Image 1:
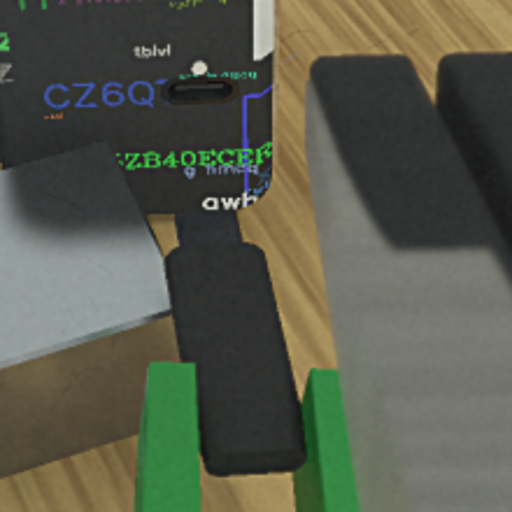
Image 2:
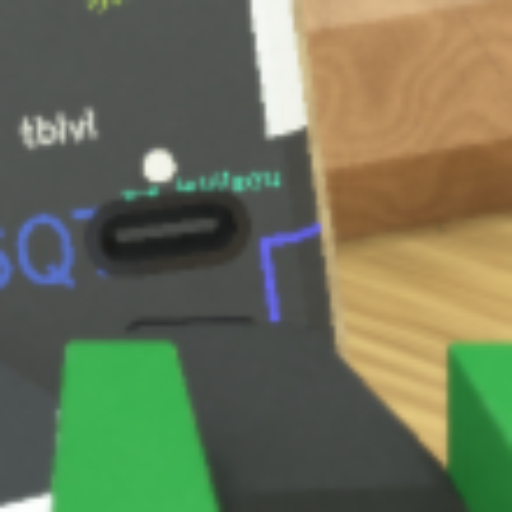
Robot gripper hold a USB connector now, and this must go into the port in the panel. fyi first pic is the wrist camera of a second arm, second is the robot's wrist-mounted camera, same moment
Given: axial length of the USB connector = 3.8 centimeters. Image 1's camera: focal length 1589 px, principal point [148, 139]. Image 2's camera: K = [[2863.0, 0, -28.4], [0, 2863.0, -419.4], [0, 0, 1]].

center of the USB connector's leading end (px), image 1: [205, 215]
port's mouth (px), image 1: [200, 90]
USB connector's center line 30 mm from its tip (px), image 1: [244, 406]
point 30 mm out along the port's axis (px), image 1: [206, 258]
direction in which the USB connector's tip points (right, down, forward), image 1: [-0.13, -0.70, 0.70]
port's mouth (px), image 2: [167, 232]
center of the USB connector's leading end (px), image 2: [192, 338]
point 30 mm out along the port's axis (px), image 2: [199, 359]
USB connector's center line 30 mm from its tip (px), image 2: [310, 490]
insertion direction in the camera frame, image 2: [0.01, -0.01, 1.00]
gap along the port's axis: 22.1 mm
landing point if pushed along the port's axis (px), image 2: [170, 247]
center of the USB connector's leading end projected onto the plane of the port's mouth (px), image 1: [200, 95]
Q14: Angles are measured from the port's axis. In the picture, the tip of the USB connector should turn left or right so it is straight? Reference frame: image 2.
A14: right
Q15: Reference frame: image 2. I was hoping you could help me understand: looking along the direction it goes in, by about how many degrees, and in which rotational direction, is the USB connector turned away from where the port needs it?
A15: 8° clockwise
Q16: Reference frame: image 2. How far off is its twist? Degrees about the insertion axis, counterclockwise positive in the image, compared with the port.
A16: -8
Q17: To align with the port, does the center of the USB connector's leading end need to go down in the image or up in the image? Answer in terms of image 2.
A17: up
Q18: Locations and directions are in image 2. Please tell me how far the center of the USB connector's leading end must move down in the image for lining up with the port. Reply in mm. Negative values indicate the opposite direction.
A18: -1.0
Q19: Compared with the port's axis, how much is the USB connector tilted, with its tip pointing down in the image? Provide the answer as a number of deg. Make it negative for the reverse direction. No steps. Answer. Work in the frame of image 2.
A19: 2
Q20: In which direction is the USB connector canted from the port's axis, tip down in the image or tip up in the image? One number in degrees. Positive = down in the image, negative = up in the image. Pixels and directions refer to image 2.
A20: 2
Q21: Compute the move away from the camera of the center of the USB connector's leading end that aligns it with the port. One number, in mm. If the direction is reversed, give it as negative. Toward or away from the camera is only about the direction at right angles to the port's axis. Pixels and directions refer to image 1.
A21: -1.0
